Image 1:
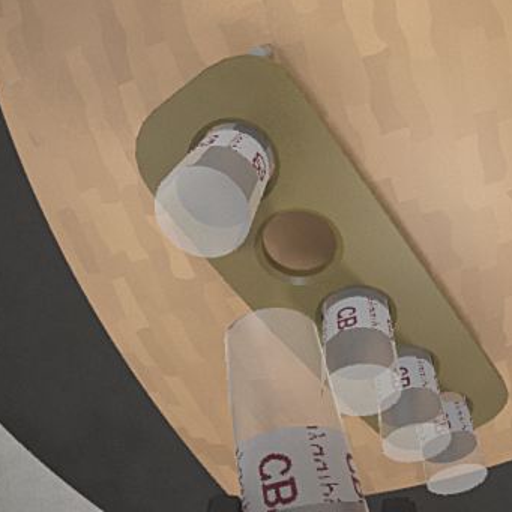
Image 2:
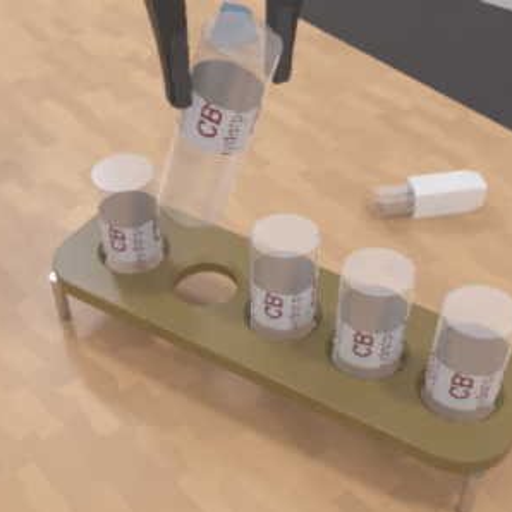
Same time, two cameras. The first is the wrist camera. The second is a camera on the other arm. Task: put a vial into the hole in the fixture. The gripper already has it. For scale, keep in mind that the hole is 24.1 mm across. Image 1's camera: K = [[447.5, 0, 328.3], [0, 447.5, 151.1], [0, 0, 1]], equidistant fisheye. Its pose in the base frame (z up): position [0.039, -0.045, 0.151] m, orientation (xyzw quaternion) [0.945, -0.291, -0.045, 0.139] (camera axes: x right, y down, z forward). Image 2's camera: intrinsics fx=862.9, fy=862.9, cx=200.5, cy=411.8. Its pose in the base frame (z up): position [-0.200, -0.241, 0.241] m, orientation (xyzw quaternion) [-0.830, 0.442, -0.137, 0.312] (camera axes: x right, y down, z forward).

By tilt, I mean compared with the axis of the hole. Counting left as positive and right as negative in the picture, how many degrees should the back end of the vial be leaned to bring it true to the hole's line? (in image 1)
14.6°
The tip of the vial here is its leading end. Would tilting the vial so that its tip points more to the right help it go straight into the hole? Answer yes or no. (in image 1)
yes
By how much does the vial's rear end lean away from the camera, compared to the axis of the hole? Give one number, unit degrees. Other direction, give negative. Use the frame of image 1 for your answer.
9.7
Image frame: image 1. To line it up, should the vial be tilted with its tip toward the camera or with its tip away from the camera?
Tilt it 9.7° with its tip away from the camera.
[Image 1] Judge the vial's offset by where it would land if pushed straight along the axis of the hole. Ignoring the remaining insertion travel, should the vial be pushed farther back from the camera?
No.
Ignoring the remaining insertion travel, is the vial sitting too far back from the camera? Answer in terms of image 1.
Yes.
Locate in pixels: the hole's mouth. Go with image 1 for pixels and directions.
(298,248)
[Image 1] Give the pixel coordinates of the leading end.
(270,335)
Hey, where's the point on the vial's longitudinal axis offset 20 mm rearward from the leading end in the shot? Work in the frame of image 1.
(283,404)
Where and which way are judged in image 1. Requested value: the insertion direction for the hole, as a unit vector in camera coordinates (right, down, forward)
[0.00, -0.29, 0.96]
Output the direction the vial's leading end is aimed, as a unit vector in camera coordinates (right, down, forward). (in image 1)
[-0.22, -0.47, 0.85]
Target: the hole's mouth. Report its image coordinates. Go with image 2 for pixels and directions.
(205,280)
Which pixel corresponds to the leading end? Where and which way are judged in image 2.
(191,204)
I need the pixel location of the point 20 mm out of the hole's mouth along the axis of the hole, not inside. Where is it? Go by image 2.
(202,236)
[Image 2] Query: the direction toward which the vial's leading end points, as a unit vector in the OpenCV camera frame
[-0.23, 0.53, 0.81]
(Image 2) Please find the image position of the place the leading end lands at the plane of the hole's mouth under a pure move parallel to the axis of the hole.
(197,289)
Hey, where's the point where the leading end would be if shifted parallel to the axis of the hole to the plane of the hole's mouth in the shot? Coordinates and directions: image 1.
(284,258)
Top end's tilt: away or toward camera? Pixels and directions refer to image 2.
toward
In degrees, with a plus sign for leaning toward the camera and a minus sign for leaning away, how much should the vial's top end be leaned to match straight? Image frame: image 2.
-7.4°
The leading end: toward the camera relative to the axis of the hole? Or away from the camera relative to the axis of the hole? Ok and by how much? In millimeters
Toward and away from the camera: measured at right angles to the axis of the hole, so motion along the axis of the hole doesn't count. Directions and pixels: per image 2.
5.0 mm toward
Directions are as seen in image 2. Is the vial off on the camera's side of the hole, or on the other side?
the camera's side
